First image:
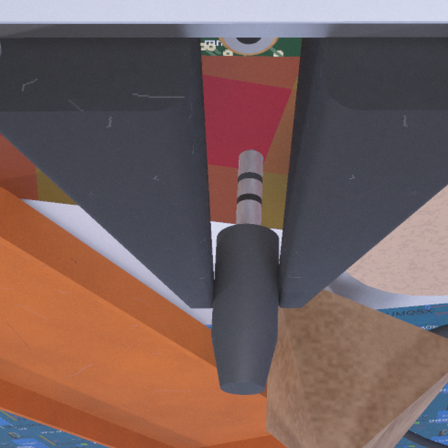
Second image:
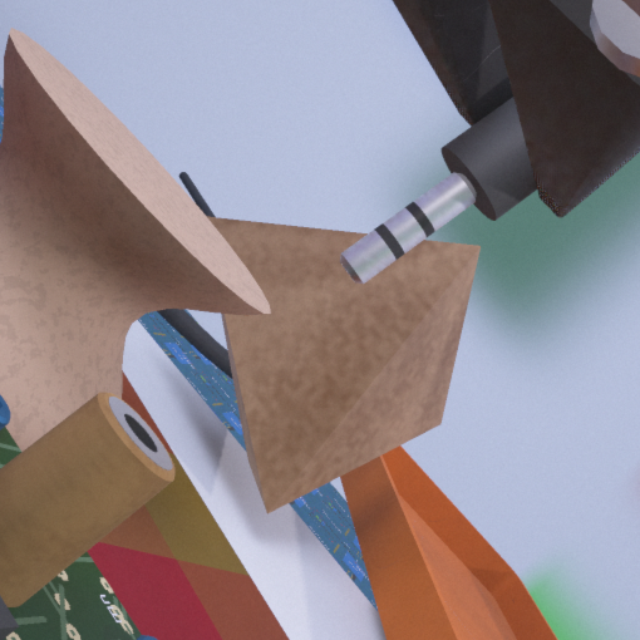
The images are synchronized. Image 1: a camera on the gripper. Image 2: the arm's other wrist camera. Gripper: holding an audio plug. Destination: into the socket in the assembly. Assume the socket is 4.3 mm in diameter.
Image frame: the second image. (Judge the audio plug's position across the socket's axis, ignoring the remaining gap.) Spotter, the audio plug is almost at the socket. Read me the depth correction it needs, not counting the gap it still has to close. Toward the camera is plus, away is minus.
+0.6 mm

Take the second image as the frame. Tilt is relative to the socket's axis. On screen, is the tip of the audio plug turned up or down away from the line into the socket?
up

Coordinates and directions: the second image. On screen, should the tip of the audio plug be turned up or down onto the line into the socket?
down

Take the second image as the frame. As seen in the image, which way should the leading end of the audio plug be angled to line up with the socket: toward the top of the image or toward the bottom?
bottom
